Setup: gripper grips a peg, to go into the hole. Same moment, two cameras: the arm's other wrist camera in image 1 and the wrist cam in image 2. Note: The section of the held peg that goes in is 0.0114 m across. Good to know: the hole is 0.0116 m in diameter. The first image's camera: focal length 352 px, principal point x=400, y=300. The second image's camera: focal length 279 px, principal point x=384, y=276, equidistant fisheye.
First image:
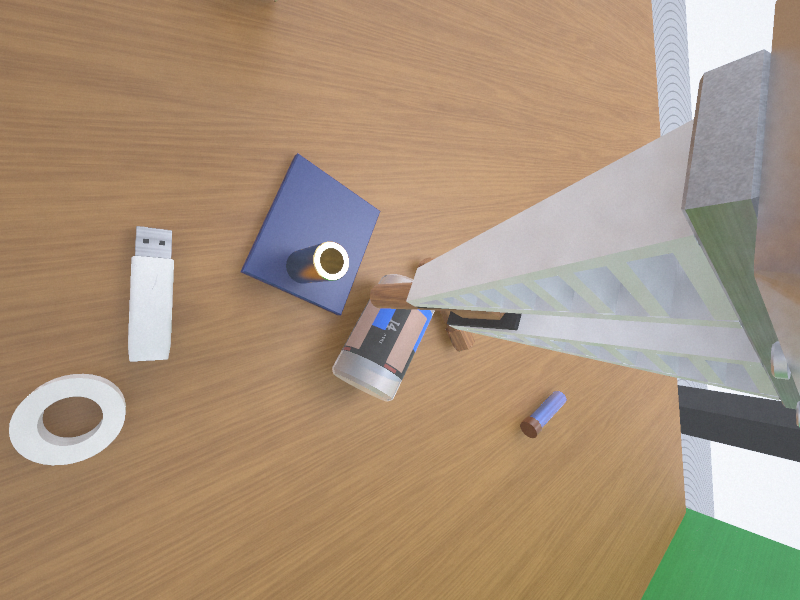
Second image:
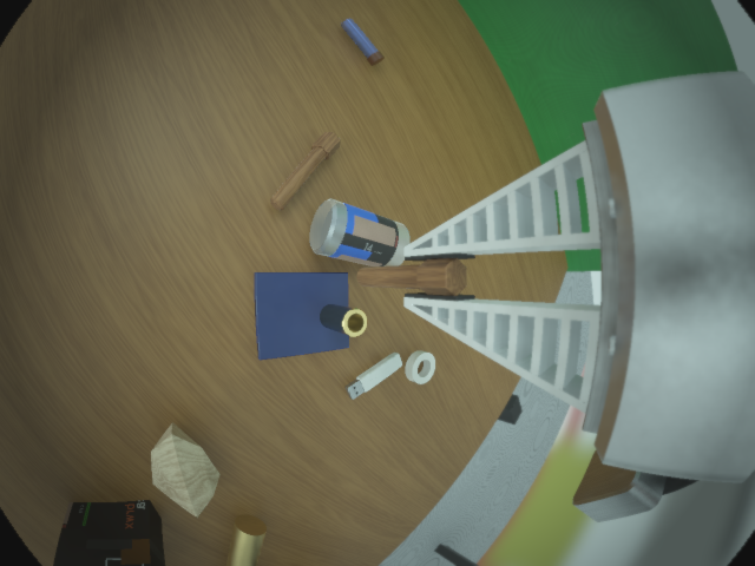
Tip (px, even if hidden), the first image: x=378, y=296
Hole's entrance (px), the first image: x=332, y=261
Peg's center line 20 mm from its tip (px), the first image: x=404, y=295
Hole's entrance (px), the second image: x=355, y=322
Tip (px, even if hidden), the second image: x=363, y=276
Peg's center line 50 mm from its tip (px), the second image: x=424, y=276
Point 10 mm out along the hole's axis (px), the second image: x=365, y=325
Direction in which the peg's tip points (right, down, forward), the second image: [-0.61, 0.00, 0.79]
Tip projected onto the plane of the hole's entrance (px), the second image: x=362, y=276
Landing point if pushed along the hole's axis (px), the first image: x=376, y=296
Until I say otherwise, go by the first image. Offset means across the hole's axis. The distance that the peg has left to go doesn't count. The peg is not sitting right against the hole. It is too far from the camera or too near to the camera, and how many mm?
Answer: Too far from the camera, by 21.3 mm.
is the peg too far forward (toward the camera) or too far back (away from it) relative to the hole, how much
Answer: too far back, 21.3 mm
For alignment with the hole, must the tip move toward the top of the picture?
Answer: Yes
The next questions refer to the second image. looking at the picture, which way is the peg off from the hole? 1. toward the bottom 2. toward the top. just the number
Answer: 2
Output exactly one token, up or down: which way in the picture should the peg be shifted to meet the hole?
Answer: down
